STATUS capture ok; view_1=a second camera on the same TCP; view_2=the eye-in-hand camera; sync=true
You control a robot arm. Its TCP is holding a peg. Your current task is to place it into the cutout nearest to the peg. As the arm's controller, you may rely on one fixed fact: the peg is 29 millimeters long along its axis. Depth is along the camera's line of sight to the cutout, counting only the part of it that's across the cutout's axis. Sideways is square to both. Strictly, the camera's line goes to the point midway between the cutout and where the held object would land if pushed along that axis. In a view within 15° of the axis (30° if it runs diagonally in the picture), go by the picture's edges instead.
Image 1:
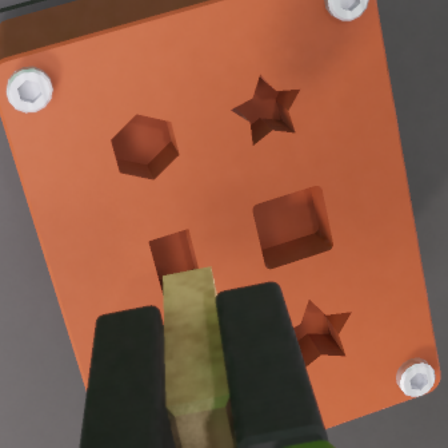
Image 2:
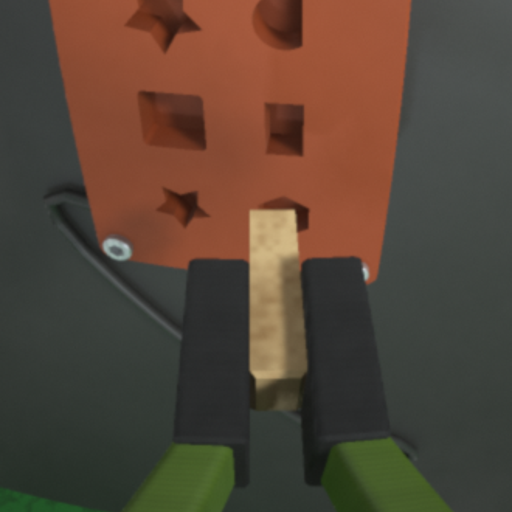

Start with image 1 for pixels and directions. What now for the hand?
Swing the peg's back end 9 deg right and 4 deg farther from the camera, pivoting on its tip. Move the peg 5.3 mm farther from the camera. Then push it straight in.

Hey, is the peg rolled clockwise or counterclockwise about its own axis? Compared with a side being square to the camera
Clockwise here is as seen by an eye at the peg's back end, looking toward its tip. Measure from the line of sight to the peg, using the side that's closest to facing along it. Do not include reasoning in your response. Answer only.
Counterclockwise
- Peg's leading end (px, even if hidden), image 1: (194, 304)
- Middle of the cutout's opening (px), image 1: (176, 265)
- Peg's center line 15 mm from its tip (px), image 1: (201, 369)
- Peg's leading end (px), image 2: (271, 231)
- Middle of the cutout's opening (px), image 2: (284, 130)
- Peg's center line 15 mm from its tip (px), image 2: (274, 307)
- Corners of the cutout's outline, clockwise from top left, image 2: (264, 102), (304, 104), (302, 156), (265, 154)
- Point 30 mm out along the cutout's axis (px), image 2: (259, 250)
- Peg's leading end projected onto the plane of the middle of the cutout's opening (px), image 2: (286, 153)
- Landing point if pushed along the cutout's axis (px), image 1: (166, 238)
